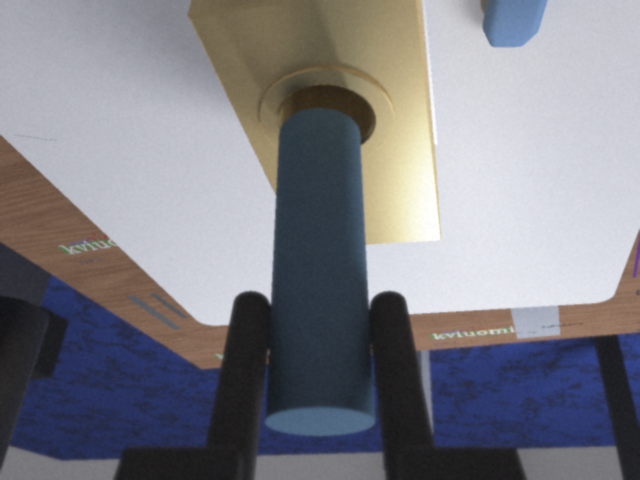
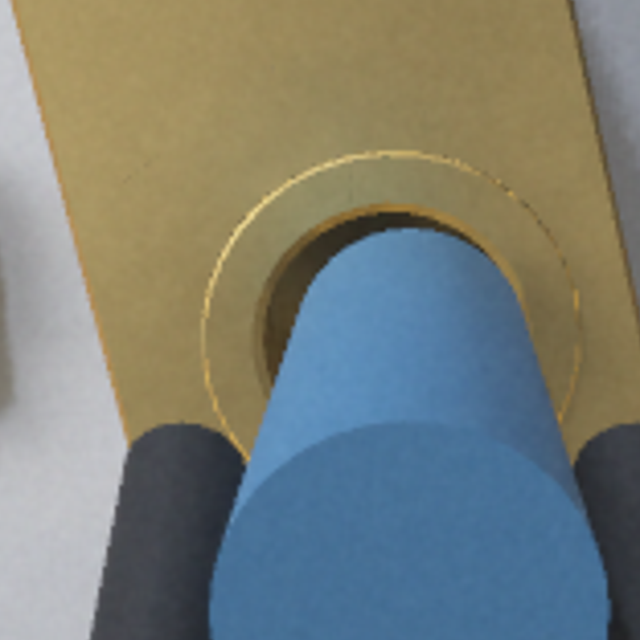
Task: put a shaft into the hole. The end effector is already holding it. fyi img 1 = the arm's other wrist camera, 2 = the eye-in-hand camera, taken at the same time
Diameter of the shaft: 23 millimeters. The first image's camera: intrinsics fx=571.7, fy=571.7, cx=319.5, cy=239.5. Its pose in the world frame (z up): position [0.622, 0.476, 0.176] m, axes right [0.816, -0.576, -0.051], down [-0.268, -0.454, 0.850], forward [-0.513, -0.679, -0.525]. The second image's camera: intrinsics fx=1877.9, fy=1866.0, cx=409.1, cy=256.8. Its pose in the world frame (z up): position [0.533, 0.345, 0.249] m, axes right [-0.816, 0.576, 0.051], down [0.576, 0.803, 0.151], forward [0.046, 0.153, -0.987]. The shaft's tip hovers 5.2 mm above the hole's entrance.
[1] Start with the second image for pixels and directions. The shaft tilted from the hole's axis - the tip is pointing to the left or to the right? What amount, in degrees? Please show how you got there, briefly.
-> Tip at (410, 342)
50 mm back along its center line: (410, 478)
If it were straight, that would be at (446, 477)
The difference has a component of 36.3 px to the left
At about 13.73 px/mm, that's 36.3 / 13.73 = 2.6 mm
Its tail end leans asin(2.6 / 50) = 3° that way, so its tip points to the right
Answer: Right, 3°

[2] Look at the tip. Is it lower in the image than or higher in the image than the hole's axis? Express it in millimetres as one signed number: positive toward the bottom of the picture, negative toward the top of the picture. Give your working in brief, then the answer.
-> Tip at (410, 342), hole at (392, 340)
Gap along the axis ≈ 5.2 mm
Pushed straight in, it lands at (408, 332)
Its miss has a component of 7.7 px toward the top of the picture
Scale that way ≈ 9.59 px/mm
Offset = 7.7 / 9.59 = 0.8 mm
Answer: -0.8
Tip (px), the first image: (319, 137)
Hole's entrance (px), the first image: (326, 122)
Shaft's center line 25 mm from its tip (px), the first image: (319, 210)
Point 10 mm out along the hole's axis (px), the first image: (324, 148)
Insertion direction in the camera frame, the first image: [0.05, -0.85, 0.52]
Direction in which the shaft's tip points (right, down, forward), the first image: [0.00, -0.85, 0.53]
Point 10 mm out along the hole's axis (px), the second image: (396, 360)
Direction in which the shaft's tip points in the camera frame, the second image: [0.00, -0.15, 0.99]
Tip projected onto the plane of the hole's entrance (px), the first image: (320, 123)

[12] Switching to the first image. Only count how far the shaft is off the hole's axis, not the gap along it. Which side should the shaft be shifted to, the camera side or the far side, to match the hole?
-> The camera side, 0.9 mm.

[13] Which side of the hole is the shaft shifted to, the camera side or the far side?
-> The far side, 0.9 mm.
